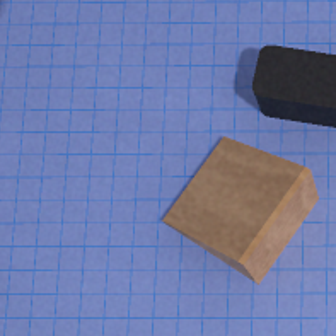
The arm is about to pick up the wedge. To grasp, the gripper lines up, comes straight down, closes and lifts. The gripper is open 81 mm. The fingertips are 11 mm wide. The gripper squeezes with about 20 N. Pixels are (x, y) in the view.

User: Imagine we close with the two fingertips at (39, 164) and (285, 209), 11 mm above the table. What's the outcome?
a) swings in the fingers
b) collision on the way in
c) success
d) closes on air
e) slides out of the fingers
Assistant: b
